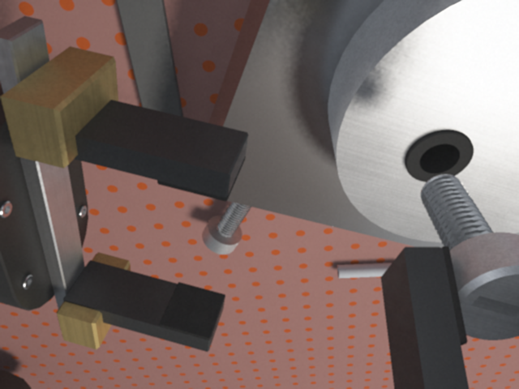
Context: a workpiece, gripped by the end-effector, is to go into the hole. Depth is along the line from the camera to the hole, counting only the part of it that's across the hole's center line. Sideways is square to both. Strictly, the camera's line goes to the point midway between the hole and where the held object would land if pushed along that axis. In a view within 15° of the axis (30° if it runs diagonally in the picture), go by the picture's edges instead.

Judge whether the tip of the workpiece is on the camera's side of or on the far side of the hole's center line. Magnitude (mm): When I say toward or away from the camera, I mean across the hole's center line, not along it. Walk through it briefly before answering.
Tip at (440, 190), hole at (439, 159)
Gap along the axis ≈ 28.2 mm
Pushed straight in, it lands at (416, 130)
Its miss has a component of 35.2 px towards the camera
Scale that way ≈ 2.18 px/mm
Offset = 35.2 / 2.18 = 16.1 mm
Answer: camera's side, 16.1 mm

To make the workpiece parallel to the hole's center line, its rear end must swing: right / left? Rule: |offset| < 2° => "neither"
left

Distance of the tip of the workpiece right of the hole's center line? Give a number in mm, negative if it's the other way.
-3.2

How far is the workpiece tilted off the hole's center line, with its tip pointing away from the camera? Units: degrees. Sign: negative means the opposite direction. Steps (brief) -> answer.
If it were straight, the workpiece would be seen about 48° from end-on
It's seen about 40° from end-on
Its rear end leans 48 - 40 = 8° towards the camera, so its tip points away from the camera
Answer: 8

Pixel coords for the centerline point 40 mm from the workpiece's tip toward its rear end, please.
(500, 297)

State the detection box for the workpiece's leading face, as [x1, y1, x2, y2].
[420, 173, 461, 207]

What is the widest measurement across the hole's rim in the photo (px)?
42 px

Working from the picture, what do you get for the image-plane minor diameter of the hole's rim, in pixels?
27 px

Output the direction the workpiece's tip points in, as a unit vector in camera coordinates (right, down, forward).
[0.00, -0.58, 0.82]

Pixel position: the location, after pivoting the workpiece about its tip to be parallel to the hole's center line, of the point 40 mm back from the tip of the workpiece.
(490, 316)
